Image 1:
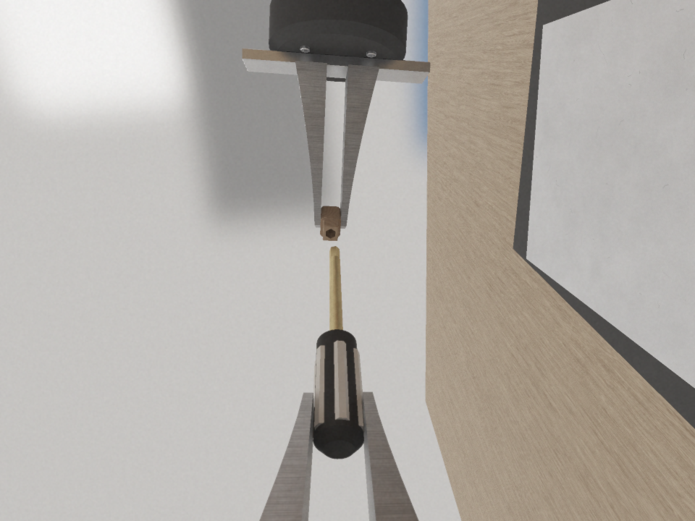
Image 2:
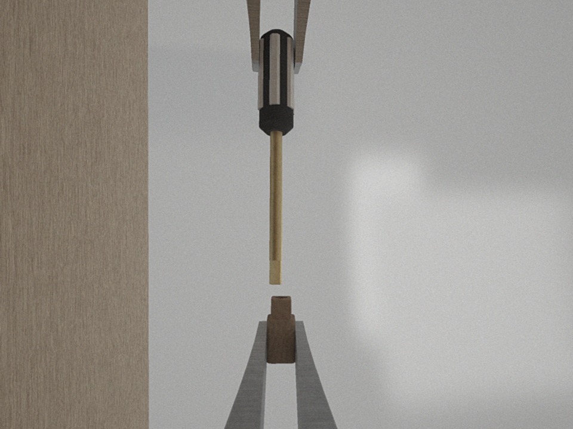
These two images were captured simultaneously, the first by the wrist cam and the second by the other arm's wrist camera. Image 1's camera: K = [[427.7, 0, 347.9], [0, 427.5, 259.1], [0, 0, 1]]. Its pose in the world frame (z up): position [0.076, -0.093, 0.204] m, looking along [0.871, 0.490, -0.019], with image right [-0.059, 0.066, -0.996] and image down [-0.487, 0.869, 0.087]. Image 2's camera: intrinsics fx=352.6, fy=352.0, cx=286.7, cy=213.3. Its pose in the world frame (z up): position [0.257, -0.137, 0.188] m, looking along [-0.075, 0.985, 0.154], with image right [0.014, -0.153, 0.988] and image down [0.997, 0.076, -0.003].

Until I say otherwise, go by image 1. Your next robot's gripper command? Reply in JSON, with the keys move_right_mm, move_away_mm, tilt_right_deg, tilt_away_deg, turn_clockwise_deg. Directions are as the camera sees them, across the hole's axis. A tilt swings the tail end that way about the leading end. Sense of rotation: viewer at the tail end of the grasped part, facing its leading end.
{"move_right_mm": -1.9, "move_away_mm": -7.4, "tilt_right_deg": 0, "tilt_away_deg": -4, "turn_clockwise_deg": -13}
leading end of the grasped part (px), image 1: [334, 249]
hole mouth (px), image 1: [330, 233]
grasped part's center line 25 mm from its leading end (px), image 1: [335, 277]
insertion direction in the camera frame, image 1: [-0.04, -0.49, 0.87]
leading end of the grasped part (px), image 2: [275, 284]
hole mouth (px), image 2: [281, 297]
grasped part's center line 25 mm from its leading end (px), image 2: [275, 225]
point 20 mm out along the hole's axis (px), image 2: [281, 247]
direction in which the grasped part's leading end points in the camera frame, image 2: [0.00, 0.99, -0.14]
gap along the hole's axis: 4 mm
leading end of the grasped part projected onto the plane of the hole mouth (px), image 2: [275, 294]
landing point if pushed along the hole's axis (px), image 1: [334, 246]
